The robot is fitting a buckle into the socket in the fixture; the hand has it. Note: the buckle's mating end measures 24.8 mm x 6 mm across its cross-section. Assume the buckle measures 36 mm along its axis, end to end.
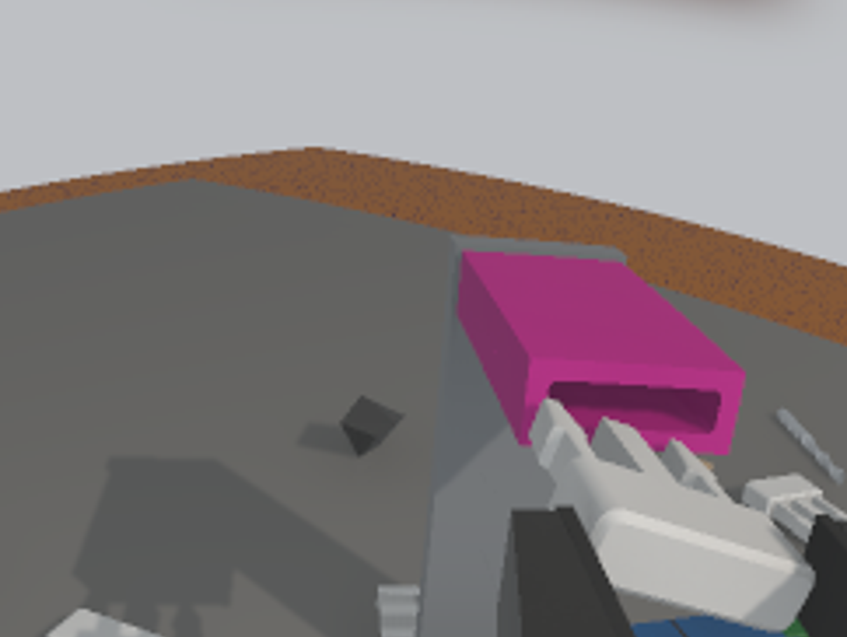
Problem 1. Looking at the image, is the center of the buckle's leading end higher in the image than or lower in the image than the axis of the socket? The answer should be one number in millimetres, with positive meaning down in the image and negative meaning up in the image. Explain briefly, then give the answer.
Leading end at [608, 439], socket at [635, 407]
Gap along the axis ≈ 1.8 mm
Pushed straight in, it lands at [604, 434]
Its miss has a component of 27.5 px down in the image
Scale that way ≈ 6.72 px/mm
Offset = 27.5 / 6.72 = 4.1 mm
=> 4.1
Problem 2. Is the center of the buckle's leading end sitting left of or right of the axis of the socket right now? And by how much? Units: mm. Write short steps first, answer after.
Leading end at [608, 439], socket at [635, 407]
Gap along the axis ≈ 1.8 mm
Pushed straight in, it lands at [604, 434]
Its miss has a component of 26.4 px left
Scale that way ≈ 6.8 px/mm
Offset = 26.4 / 6.8 = 3.9 mm
=> Left, 3.9 mm
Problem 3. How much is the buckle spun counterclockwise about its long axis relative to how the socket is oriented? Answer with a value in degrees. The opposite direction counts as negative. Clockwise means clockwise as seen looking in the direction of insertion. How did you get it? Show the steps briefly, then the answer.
Across its leading end, its midline runs from [599, 458] to [616, 420]
Matched to the socket, that would run from [605, 459] to [611, 419]
So it's rolled about 15° clockwise
=> -15
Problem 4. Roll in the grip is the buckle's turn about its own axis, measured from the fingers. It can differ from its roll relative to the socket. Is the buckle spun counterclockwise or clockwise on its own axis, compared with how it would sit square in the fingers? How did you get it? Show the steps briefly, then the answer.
Across its leading end, its midline runs from [599, 458] to [616, 420]
Square in the fingers, that would run from [605, 459] to [611, 419]
So it's rolled about 15° clockwise
=> Clockwise
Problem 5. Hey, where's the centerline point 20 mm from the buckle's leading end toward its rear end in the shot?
[656, 507]
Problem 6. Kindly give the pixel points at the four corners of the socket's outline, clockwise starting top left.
[549, 380], [723, 391], [713, 434], [543, 425]
